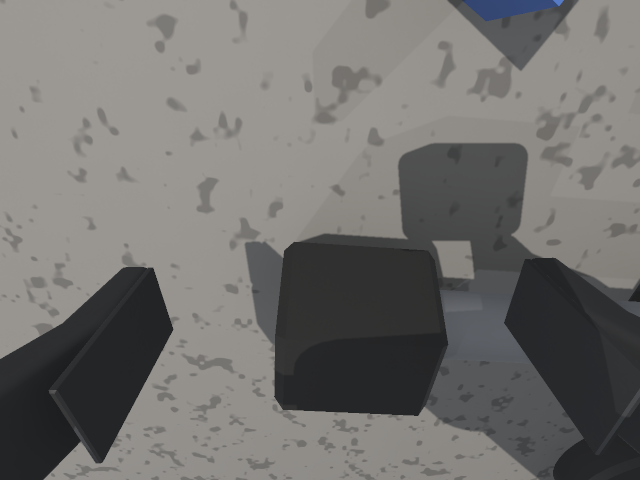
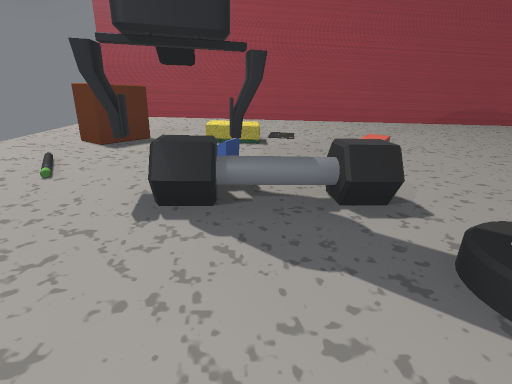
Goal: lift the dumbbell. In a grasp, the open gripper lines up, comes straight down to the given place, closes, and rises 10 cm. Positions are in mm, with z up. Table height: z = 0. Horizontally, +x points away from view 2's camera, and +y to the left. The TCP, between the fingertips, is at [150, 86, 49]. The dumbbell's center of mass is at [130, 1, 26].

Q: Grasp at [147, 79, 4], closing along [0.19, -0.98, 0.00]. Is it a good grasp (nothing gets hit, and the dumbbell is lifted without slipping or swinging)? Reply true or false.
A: false
